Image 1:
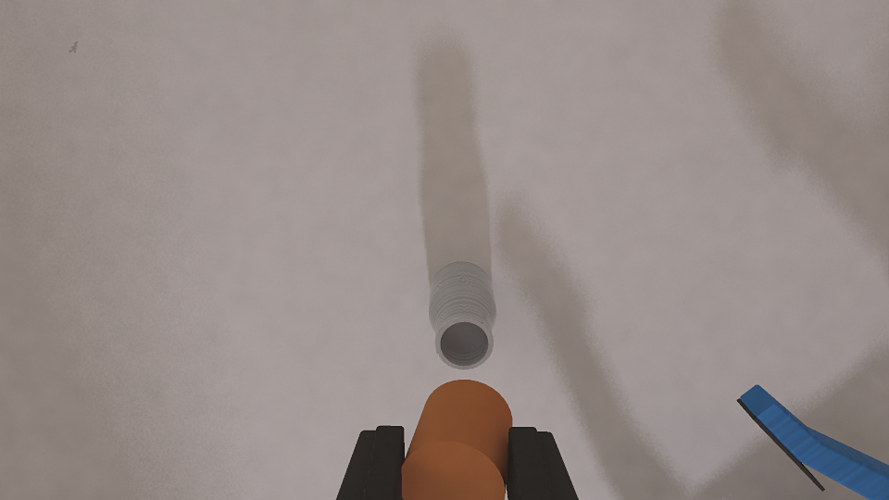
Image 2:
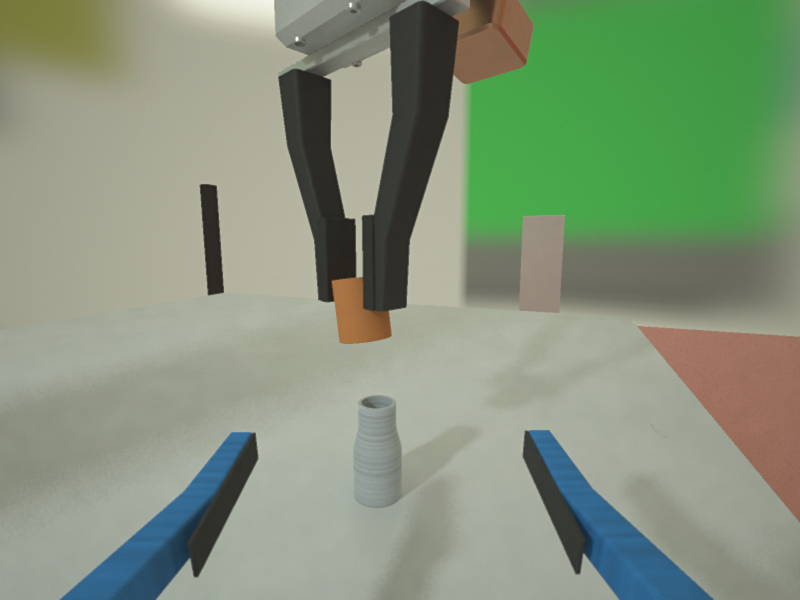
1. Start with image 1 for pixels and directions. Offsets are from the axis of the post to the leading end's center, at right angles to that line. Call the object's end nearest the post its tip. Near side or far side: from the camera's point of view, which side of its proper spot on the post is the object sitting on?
Far side
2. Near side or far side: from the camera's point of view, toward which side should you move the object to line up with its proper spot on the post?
Near side
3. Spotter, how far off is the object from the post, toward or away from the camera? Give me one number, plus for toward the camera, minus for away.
-6 mm
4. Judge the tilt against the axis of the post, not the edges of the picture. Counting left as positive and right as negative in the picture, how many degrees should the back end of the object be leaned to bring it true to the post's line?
-9°
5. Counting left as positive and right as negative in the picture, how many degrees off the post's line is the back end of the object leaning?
9°
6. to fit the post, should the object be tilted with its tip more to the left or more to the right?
left
